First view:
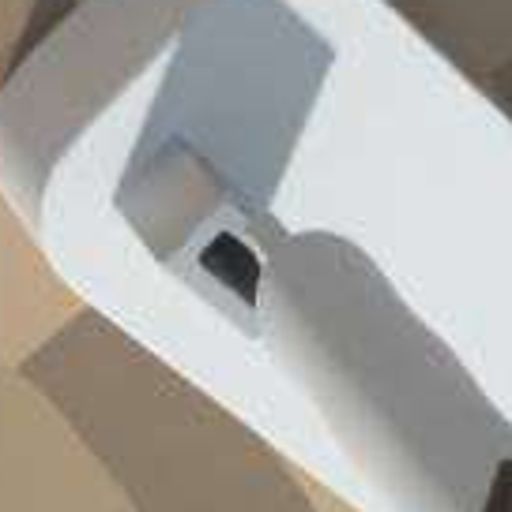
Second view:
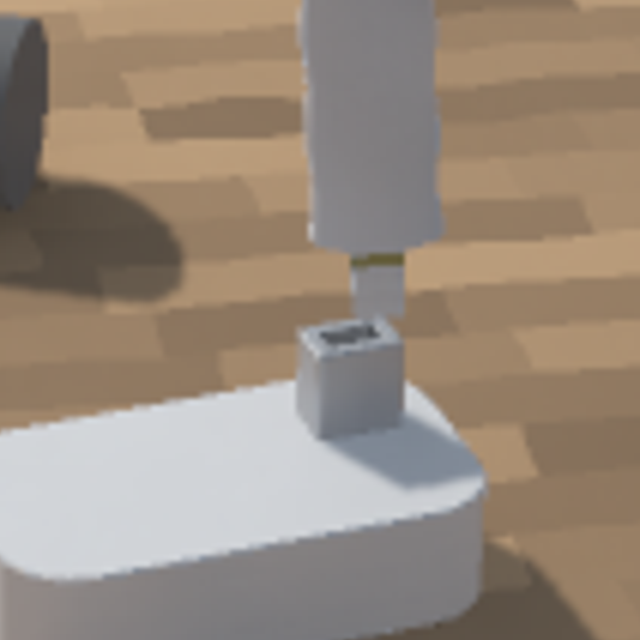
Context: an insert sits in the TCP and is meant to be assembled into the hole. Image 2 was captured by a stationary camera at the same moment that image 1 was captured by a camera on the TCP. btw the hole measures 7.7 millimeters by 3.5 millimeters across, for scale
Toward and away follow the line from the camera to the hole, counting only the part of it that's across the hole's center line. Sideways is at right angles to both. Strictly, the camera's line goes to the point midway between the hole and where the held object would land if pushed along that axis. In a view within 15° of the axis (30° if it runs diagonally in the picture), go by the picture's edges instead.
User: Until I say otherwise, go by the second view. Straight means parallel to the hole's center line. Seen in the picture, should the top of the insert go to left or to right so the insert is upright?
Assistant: right
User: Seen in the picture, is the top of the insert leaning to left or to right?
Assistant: left
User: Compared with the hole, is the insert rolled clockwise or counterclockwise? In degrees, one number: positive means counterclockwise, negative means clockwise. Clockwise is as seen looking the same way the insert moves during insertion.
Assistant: -19
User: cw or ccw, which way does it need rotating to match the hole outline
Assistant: ccw
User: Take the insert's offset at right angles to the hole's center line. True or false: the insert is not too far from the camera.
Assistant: True
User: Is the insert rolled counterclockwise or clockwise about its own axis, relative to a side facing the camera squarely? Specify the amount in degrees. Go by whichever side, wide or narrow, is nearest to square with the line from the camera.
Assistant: Unclear from this view: probably between 19° clockwise and 33° counterclockwise. I'd look again from closer, or from another side.
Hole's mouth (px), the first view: (242, 270)
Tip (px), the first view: (271, 248)
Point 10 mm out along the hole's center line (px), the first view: (285, 323)
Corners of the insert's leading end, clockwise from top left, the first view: (240, 225), (270, 207), (302, 270), (273, 287)
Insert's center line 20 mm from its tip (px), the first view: (372, 371)
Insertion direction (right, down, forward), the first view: [-0.50, -0.35, 0.79]
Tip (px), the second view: (379, 313)
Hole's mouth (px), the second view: (351, 334)
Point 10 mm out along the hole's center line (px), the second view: (353, 268)
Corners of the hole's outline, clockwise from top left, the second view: (319, 333), (374, 323), (384, 336), (329, 346)
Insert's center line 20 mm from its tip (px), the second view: (374, 177)
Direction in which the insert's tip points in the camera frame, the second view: [0.09, 0.91, 0.40]
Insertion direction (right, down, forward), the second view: [0.03, 0.91, 0.40]
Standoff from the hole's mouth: 4.7 mm
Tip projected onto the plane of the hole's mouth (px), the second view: (378, 344)
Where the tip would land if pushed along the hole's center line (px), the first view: (251, 224)
